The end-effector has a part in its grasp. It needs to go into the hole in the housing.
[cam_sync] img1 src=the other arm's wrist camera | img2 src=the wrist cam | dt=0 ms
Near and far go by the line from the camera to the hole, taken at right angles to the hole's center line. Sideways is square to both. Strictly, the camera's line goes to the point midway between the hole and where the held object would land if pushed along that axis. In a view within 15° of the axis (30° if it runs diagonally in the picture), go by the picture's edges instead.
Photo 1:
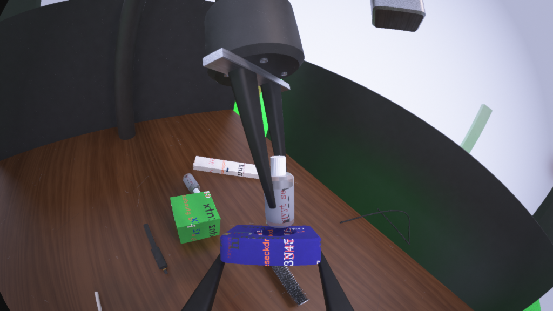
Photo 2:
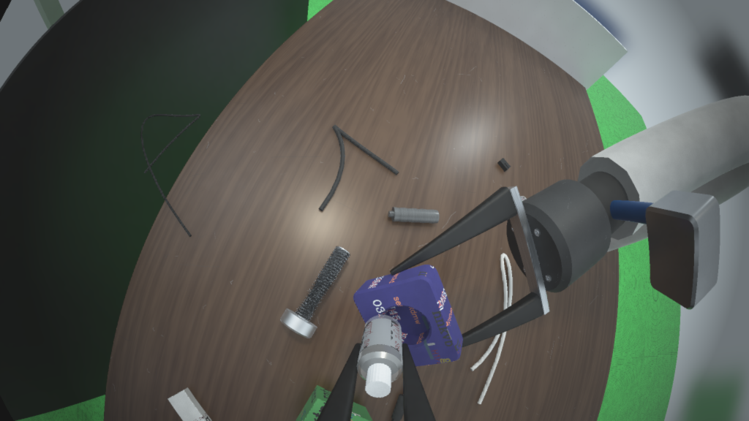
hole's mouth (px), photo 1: (274, 231)
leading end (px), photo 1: (280, 223)
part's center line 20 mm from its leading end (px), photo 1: (279, 198)
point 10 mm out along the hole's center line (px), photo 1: (274, 217)
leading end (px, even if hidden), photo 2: (382, 328)
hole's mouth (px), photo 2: (404, 327)
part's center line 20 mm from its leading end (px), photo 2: (381, 349)
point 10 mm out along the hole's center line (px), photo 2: (399, 338)
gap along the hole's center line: 4 mm
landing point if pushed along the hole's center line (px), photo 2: (385, 325)
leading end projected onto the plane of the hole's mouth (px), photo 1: (280, 228)
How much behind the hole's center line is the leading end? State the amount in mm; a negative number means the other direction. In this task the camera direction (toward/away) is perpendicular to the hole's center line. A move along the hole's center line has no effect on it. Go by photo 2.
+5
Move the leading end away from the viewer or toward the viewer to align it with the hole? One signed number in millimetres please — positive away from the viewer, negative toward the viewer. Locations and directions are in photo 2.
-5
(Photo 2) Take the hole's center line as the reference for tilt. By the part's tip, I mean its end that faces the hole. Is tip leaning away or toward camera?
away
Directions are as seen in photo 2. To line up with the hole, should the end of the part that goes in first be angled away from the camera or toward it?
toward
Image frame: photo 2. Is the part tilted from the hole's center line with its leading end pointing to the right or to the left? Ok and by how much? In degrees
left, 14°
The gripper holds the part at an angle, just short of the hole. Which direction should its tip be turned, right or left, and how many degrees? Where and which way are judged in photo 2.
Right, 14 degrees
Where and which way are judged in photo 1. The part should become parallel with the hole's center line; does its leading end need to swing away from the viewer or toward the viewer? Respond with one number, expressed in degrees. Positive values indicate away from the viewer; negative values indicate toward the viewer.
-18
